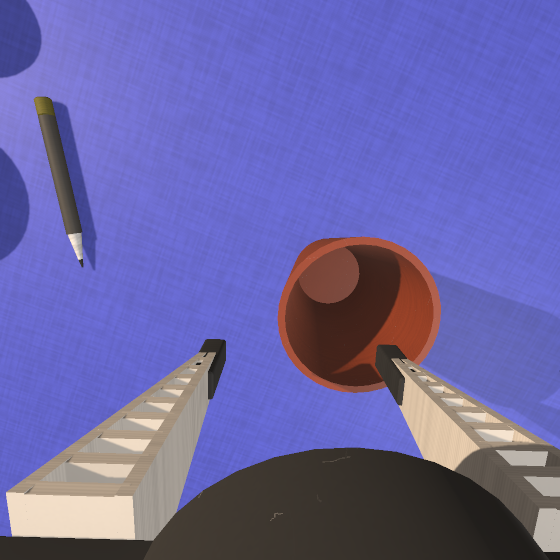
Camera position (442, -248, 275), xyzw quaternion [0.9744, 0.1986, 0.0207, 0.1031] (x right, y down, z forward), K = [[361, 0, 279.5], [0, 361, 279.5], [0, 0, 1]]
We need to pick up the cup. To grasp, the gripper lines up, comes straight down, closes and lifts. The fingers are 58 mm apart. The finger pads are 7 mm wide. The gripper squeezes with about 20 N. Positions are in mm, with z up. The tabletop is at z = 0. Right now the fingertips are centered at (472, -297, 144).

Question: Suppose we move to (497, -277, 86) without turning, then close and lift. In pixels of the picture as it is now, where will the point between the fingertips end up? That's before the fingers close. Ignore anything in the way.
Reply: (351, 294)

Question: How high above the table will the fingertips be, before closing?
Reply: 86 mm

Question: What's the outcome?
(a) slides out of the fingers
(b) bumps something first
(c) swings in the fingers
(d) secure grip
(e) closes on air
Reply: b

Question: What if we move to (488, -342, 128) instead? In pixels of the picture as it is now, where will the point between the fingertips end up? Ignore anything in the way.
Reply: (292, 436)

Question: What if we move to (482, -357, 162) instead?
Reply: (263, 519)

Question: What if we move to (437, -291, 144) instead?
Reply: (221, 306)

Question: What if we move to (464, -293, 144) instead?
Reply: (287, 337)
